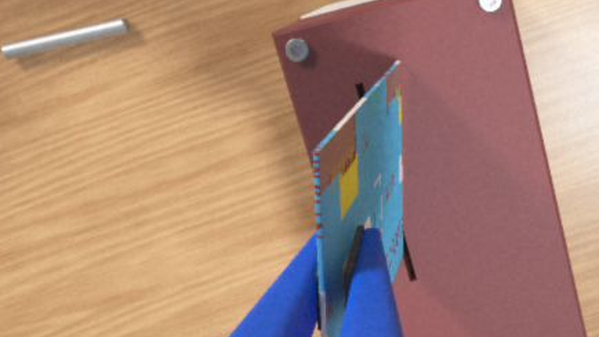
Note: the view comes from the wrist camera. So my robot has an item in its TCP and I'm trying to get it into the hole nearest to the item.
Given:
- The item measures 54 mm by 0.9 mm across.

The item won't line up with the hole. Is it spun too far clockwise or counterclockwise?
It's spun 14.2° too far clockwise.
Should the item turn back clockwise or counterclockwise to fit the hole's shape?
counterclockwise
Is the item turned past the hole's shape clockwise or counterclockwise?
clockwise
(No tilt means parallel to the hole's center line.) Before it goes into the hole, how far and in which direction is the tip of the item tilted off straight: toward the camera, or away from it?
2.8° toward the camera
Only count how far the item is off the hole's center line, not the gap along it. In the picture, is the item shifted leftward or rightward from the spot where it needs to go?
It's shifted rightward.
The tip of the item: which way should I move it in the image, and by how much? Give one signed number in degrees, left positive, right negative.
5.7°
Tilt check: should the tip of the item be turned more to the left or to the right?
left
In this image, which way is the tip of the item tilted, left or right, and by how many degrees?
Right, 5.7 degrees
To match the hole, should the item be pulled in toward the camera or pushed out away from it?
Pushed out
